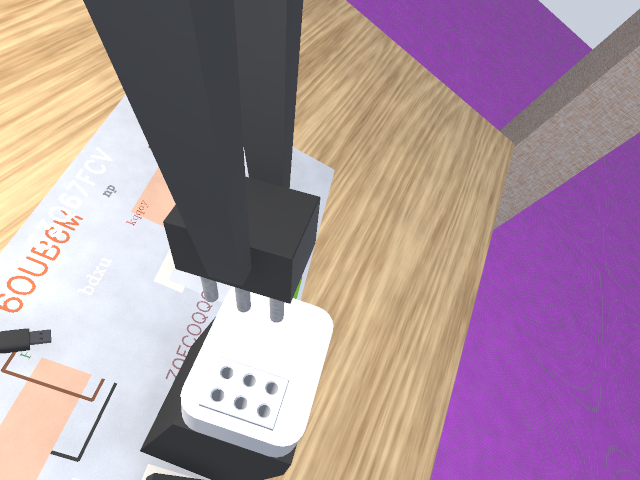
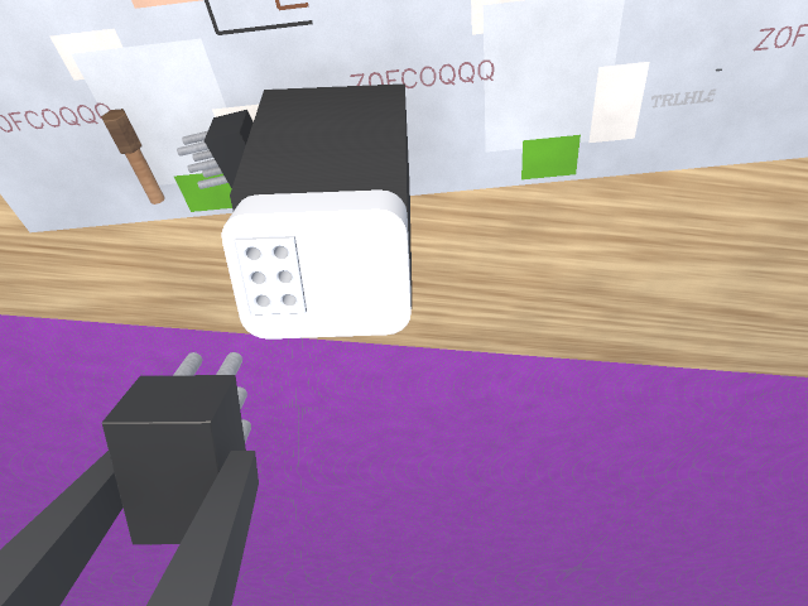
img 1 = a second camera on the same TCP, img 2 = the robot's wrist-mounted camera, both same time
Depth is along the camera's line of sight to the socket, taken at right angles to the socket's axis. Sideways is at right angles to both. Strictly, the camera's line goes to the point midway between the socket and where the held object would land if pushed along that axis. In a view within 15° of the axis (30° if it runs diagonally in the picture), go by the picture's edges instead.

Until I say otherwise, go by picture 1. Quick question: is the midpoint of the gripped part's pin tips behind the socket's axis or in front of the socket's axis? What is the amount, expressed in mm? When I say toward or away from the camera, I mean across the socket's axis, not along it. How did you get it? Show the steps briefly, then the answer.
Picture 1: leading end at x=250, y=292, socket at x=245, y=391
Picture 2: leading end at x=219, y=393, socket at x=271, y=278
Let g be the gap along the axis, d the offset away from picture 1's camera, and s the offset to the right in picture 1
s ≈ -6.6 mm
In picture 1 it looks 32.4 mm out along the axis: 0.33 g + 0.94 d + 0.04 s = 32.4
In picture 2 it looks 38.9 mm out along the axis: 0.52 g - 0.52 d + 0.68 s = 38.9
Solving: g = 87.5 mm, d = 4.0 mm
=> Behind, 4.0 mm
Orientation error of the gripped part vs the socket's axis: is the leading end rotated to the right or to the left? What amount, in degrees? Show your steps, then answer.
Leading end at x=250, y=292
10 mm back along its center line: x=249, y=276
If it were straight, that would be at x=253, y=277
The difference has a component of 4.1 px to the left
At about 3.01 px/mm, that's 4.1 / 3.01 = 1.4 mm
Its back end leans asin(1.4 / 10) = 8° that way, so its leading end points to the right
=> Right, 8°
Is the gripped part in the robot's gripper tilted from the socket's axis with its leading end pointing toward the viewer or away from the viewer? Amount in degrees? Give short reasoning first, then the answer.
Leading end at x=250, y=292
10 mm back along its center line: x=249, y=276
If it were straight, that would be at x=253, y=277
The difference has a component of 1.0 px away from the viewer
At about 2.53 px/mm, that's 1.0 / 2.53 = 0.4 mm
Its back end leans asin(0.4 / 10) = 2° that way, so its leading end points toward the viewer
=> Toward, 2°
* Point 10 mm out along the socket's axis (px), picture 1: x=247, y=384
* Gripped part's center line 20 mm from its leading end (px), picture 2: x=199, y=431
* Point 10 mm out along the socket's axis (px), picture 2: x=266, y=289
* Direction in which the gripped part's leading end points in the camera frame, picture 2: [-0.02, -0.40, 0.92]
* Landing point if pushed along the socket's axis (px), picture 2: x=275, y=263
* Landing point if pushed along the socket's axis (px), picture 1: x=234, y=381
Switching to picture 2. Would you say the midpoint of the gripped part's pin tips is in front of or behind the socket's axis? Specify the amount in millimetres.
In front, 7.7 mm
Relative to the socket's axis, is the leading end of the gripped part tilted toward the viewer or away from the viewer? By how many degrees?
Away, 8°
